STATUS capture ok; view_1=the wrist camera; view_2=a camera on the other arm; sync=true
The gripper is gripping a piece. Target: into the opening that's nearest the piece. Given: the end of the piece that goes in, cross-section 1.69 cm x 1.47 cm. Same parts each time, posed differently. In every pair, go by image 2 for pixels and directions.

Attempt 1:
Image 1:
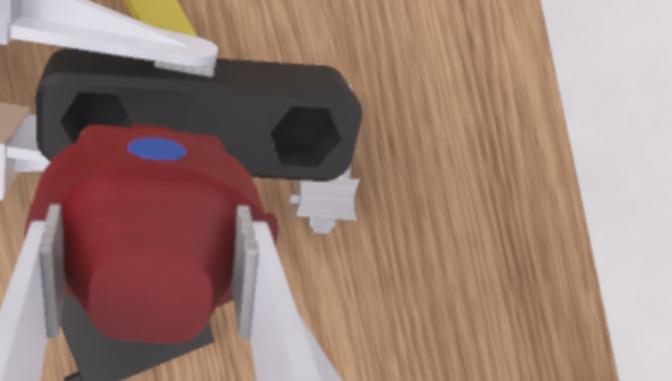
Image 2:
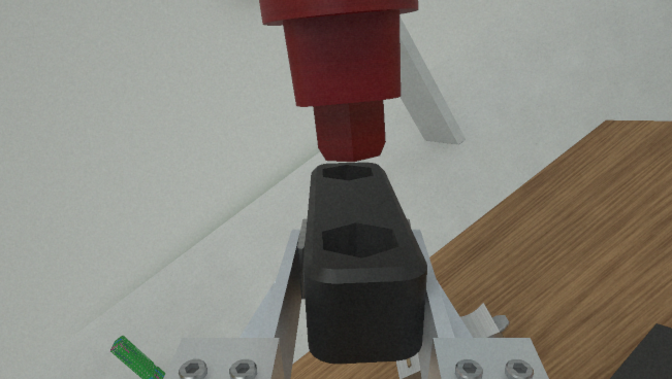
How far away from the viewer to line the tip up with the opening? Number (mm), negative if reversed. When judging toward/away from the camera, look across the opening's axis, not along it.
-12.7
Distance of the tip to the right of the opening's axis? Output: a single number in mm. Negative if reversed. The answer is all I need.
-1.3
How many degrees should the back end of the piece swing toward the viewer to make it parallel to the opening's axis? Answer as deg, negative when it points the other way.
0
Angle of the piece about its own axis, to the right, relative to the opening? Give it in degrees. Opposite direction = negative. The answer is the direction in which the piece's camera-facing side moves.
-2
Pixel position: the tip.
(352, 154)
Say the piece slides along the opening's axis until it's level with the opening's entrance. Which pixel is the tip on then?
(353, 217)
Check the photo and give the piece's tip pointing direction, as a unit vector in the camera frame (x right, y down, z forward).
[0.08, 0.90, 0.43]

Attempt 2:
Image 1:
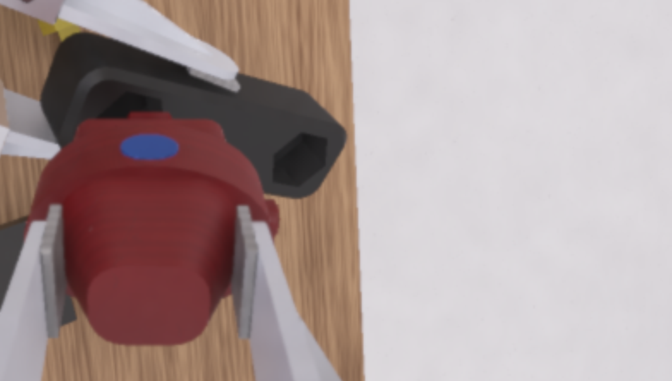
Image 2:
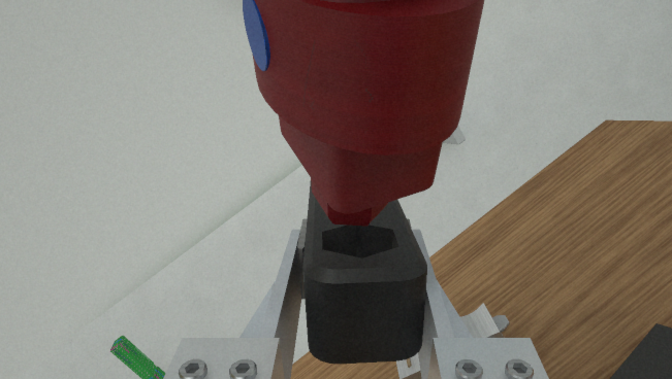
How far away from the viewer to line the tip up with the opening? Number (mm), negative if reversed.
-1.6
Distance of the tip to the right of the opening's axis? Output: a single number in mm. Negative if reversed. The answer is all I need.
-1.4
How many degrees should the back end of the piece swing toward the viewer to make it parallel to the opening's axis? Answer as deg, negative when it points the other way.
-21
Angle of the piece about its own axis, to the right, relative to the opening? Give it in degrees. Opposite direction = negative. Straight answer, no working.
22
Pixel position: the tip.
(352, 205)
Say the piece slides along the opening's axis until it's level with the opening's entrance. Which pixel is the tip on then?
(352, 236)
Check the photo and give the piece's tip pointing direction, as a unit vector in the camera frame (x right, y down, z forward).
[-0.01, 0.68, 0.73]

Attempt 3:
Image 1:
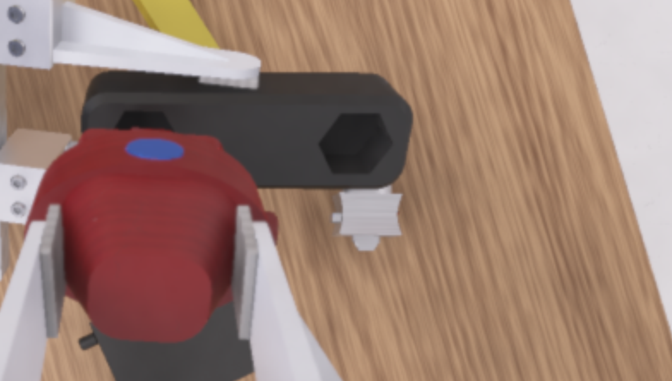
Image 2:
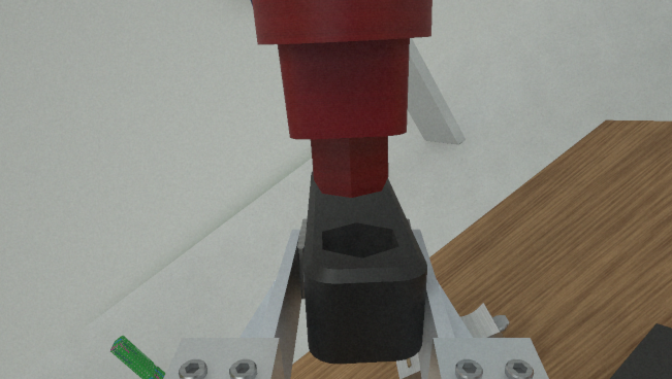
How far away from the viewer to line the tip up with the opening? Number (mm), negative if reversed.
-1.2
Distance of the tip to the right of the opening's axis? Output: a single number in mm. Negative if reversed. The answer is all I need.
-1.4
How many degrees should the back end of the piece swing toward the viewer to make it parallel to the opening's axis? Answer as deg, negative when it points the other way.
0
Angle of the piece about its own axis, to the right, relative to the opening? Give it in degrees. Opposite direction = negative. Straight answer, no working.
-4
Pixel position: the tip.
(351, 186)
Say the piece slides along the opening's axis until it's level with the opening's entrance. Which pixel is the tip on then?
(352, 236)
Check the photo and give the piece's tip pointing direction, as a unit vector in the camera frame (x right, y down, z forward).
[0.04, 0.90, 0.43]

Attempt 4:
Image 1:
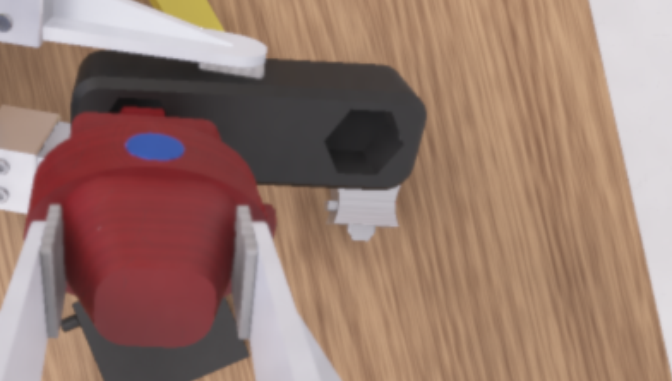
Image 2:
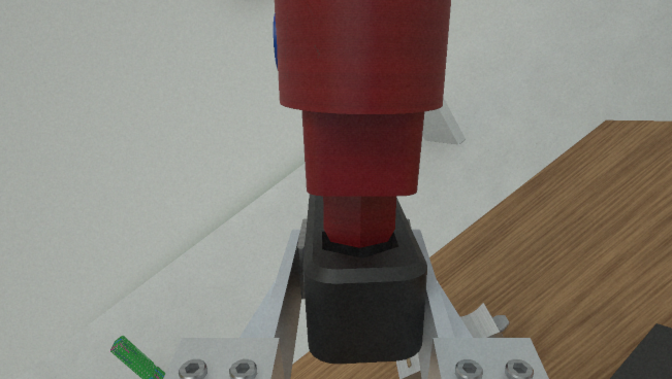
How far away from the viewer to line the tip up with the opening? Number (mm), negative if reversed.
-0.6
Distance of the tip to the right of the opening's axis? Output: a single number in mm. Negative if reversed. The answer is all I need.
-0.1
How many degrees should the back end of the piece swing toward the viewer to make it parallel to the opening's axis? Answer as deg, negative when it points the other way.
3
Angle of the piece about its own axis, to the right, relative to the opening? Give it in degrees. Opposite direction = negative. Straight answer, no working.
-2
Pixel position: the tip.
(358, 235)
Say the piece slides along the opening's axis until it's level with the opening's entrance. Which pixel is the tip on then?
(358, 237)
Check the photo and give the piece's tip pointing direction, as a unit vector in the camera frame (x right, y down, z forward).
[-0.01, 0.92, 0.38]

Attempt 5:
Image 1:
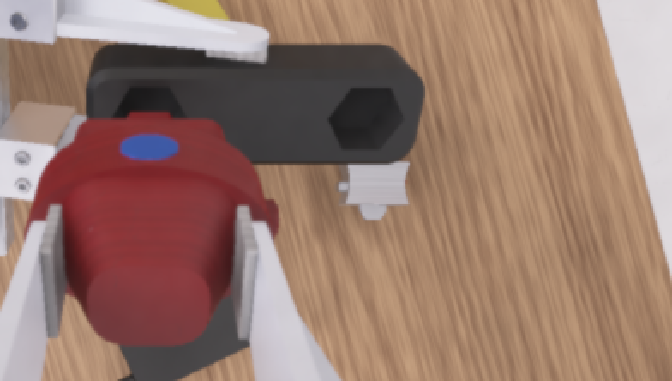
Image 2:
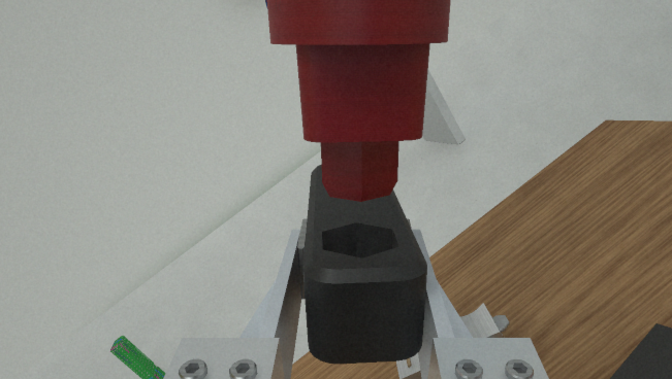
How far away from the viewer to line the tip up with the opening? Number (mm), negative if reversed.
0.0
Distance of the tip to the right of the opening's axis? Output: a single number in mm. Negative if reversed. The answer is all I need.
0.0
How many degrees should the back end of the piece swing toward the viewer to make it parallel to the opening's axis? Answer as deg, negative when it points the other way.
0
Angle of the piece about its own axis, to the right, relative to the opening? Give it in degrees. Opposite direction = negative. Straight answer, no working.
0
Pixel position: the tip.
(358, 190)
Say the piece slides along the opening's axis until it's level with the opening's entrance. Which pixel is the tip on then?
(359, 238)
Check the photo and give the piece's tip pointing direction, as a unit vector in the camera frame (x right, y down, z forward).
[0.01, 0.90, 0.43]
